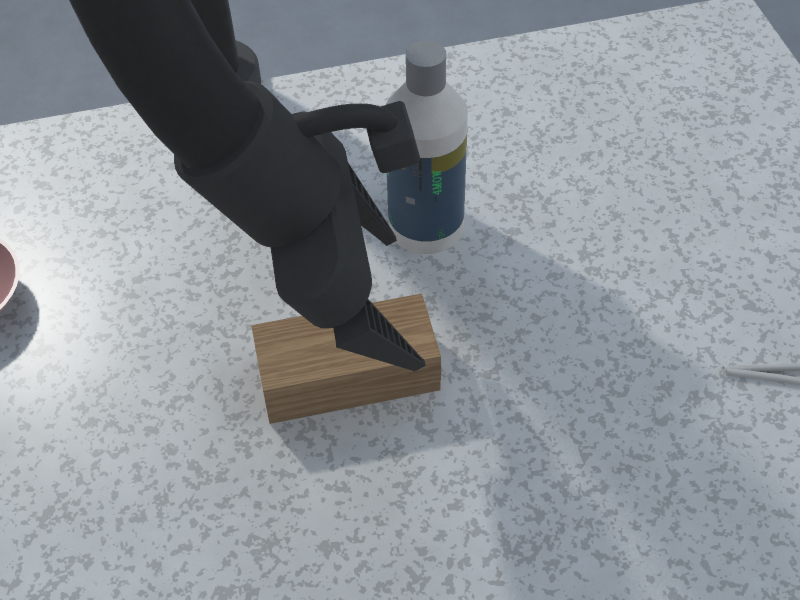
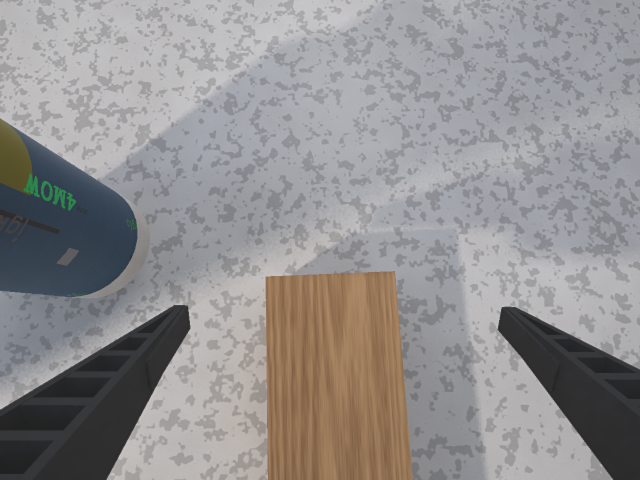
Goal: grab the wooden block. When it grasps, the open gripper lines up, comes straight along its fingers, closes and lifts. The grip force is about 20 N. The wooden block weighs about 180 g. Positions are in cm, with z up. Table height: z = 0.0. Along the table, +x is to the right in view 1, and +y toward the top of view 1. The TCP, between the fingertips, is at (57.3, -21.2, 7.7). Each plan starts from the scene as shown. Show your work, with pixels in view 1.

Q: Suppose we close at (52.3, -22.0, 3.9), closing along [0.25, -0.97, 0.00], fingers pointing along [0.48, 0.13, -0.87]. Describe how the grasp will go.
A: Open fingertips: (317, 287) and (350, 404)
Their height above the table: 3.9 cm
Way in: clear.
The fingers overlap it by 0.5 cm from their tips.
Width at the pads: 5.7 cm
Once gripped, the pads press on it head-on.
Weight: about 180 g
Center of mass: (346, 358)
The pads can hold that.
Answer: It's held firmly, and lifts cleanly.

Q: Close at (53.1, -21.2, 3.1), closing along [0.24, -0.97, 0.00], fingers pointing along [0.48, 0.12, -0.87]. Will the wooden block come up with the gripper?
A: Open fingertips: (331, 285) and (363, 400)
Their height above the table: 3.1 cm
Way in: clear.
The fingers overlap it by 1.4 cm from their tips.
Width at the pads: 5.7 cm
Once gripped, the pads press on it head-on.
Weight: about 180 g
Center of mass: (346, 358)
The pads can hold that.
Answer: Yes

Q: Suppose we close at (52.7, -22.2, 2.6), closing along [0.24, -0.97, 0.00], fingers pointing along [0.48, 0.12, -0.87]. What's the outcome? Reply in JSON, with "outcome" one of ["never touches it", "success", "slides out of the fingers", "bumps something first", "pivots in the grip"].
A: Open fingertips: (325, 301) and (356, 417)
Their height above the table: 2.6 cm
Way in: clear.
The fingers overlap it by 2.1 cm from their tips.
Width at the pads: 5.7 cm
Once gripped, the pads press on it head-on.
Weight: about 180 g
Center of mass: (346, 358)
The pads can hold that.
Answer: {"outcome": "success"}

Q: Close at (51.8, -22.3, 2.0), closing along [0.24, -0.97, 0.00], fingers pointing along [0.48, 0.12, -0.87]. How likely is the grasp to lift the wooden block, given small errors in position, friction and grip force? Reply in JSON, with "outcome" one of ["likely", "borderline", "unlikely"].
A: Open fingertips: (313, 307) and (344, 423)
Their height above the table: 2.0 cm
Way in: clear.
The fingers overlap it by 2.8 cm from their tips.
Width at the pads: 5.7 cm
Once gripped, the pads press on it head-on.
Weight: about 180 g
Center of mass: (346, 358)
The pads can hold that.
Answer: {"outcome": "likely"}

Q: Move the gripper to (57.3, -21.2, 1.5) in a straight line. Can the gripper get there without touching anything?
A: Path of the gripper's tip: (404, 300) to (406, 354)
Height above the table: 7.7 cm to 1.5 cm
Nothing is in the way.
Answer: Yes

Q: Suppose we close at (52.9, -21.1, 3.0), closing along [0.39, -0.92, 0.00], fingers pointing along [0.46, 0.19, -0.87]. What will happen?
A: Open fingertips: (318, 288) and (370, 397)
Their height above the table: 3.0 cm
Way in: clear.
The fingers overlap it by 1.6 cm from their tips.
Width at the pads: 5.9 cm
Once gripped, the pads press on it about 10° from head-on.
Weight: about 180 g
Center of mass: (346, 358)
The pads can hold that.
Answer: It's held firmly, and lifts cleanly.

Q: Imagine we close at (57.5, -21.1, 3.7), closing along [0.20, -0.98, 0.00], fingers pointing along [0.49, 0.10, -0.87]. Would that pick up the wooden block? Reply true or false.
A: Open fingertips: (392, 278) and (423, 395)
Their height above the table: 3.7 cm
Way in: clear.
The fingers overlap it by 0.8 cm from their tips.
Width at the pads: 5.6 cm
Once gripped, the pads press on it head-on.
Weight: about 180 g
Center of mass: (346, 358)
The pads can hold that.
Answer: true

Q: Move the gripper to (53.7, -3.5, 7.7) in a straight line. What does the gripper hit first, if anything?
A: Path of the gripper's tip: (404, 300) to (357, 122)
Height above the table: 7.7 cm to 7.7 cm
Nothing is in the way.
Answer: Nothing
